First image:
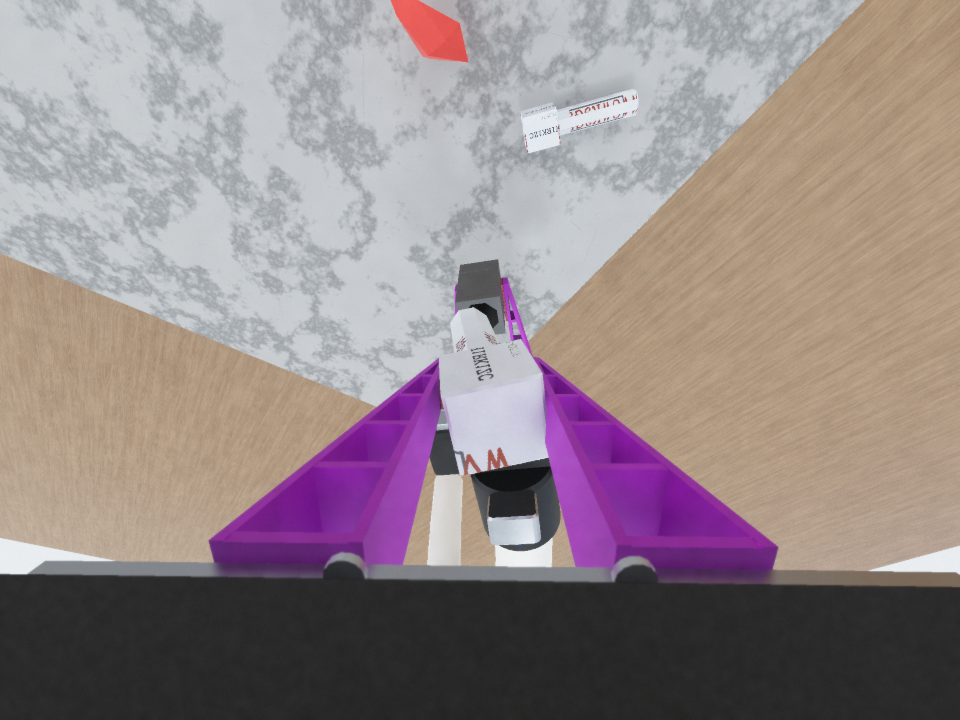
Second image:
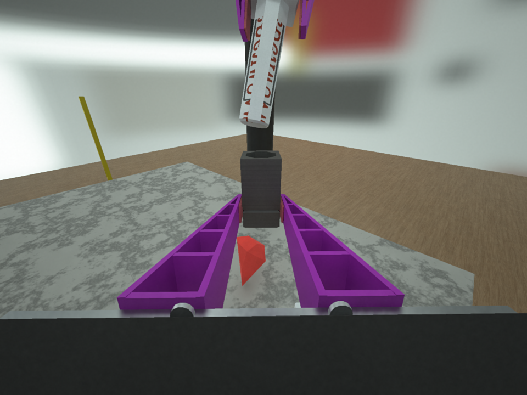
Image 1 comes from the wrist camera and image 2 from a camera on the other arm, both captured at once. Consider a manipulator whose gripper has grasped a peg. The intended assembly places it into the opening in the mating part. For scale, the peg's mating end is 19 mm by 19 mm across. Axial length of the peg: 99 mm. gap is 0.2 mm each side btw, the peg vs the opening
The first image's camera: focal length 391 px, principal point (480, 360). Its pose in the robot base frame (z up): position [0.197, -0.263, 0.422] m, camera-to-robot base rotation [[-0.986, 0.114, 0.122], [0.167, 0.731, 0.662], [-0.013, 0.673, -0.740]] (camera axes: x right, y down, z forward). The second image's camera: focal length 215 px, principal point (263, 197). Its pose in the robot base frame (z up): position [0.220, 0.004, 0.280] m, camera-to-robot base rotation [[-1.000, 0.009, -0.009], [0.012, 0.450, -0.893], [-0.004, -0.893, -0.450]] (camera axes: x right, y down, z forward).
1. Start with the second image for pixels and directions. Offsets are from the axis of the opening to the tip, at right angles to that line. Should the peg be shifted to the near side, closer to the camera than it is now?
Yes
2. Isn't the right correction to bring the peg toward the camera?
Yes
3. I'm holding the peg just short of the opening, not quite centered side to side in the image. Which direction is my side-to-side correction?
Rightward.
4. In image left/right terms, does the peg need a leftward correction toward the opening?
No
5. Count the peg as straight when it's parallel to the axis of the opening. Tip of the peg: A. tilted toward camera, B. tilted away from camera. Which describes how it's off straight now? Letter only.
A
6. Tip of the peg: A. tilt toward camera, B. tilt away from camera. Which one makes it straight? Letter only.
B
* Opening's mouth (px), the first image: (480, 318)
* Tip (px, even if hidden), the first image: (469, 325)
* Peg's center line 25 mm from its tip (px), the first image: (474, 341)
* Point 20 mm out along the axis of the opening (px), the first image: (480, 339)
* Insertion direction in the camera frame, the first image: [0.02, -0.63, 0.77]
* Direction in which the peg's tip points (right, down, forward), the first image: [-0.11, -0.38, 0.92]
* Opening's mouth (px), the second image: (260, 154)
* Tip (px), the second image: (253, 124)
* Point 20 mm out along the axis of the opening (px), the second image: (260, 121)
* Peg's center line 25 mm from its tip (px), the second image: (260, 84)
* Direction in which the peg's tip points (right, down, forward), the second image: [-0.17, 0.97, 0.14]
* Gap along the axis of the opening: 17.7 mm
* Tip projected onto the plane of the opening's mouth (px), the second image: (254, 152)
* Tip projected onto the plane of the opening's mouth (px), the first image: (470, 307)
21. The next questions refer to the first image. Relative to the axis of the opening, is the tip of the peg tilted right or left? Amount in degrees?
7° left
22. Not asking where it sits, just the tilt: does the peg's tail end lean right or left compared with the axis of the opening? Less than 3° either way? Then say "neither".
Right
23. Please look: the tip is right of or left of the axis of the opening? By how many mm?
6.0 mm left
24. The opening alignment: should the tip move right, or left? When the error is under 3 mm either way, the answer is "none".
Right
